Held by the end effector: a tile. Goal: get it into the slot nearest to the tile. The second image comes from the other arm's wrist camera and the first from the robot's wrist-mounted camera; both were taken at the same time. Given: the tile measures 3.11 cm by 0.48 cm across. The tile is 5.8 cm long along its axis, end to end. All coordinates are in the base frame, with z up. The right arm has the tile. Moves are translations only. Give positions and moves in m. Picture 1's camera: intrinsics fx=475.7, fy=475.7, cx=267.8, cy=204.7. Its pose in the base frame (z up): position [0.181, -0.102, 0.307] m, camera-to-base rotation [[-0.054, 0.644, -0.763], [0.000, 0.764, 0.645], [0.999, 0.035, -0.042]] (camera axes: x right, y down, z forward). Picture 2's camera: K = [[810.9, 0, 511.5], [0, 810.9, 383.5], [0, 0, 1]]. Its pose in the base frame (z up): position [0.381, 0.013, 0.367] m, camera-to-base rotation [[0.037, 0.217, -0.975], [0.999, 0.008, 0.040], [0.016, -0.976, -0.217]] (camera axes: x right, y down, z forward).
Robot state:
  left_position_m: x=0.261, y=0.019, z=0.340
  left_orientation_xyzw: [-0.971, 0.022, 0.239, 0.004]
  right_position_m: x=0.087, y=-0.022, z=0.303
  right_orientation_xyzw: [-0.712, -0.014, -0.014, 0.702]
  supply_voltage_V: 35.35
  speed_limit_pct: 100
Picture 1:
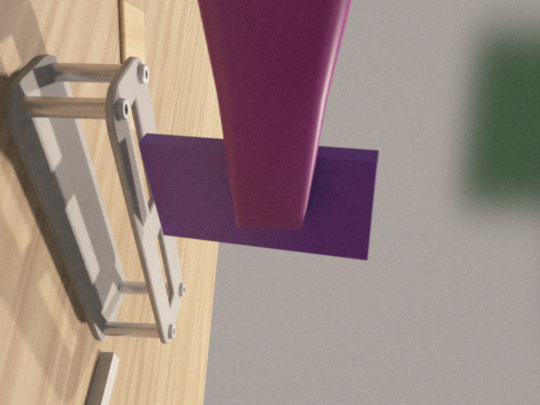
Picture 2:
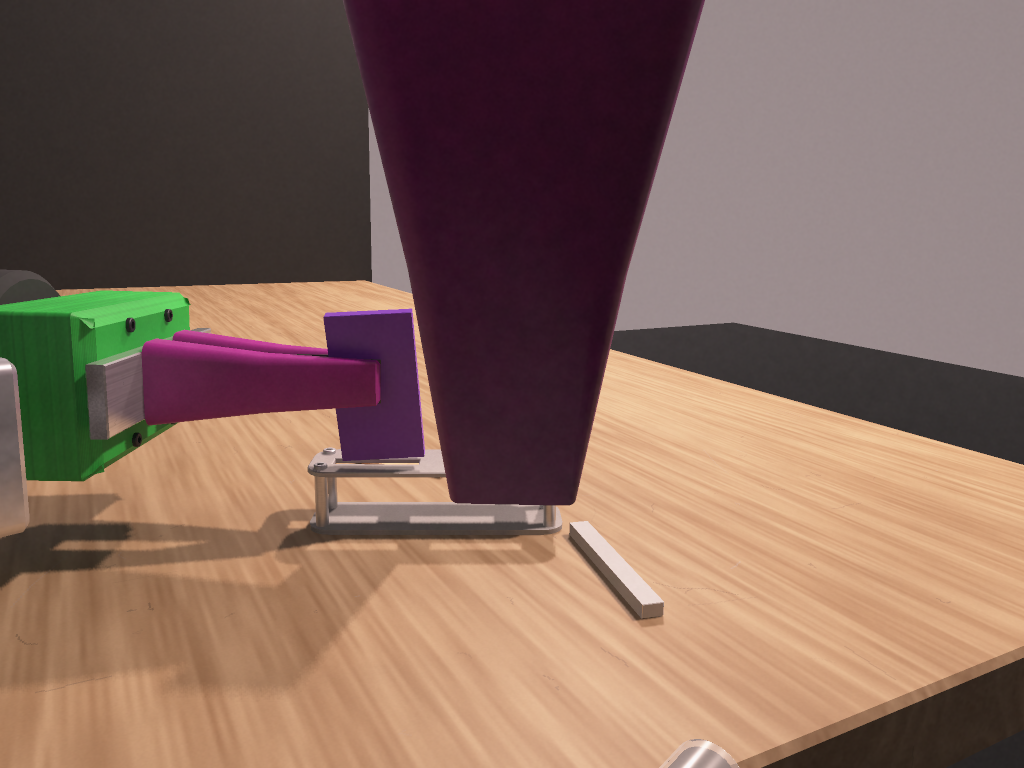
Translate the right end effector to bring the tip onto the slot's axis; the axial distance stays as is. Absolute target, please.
x=0.080, y=-0.026, z=0.303
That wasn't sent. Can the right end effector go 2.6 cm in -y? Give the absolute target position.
x=0.087, y=-0.048, z=0.303
